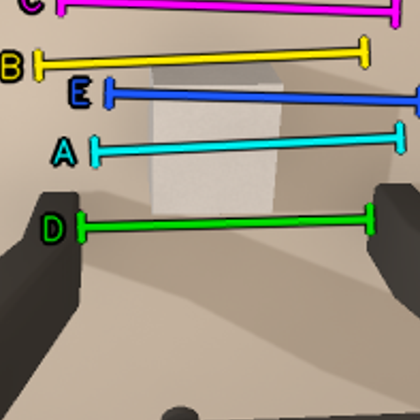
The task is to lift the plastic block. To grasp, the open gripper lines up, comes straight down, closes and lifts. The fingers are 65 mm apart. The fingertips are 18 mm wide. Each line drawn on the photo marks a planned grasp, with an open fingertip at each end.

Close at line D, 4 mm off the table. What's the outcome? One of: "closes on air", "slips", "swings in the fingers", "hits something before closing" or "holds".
closes on air
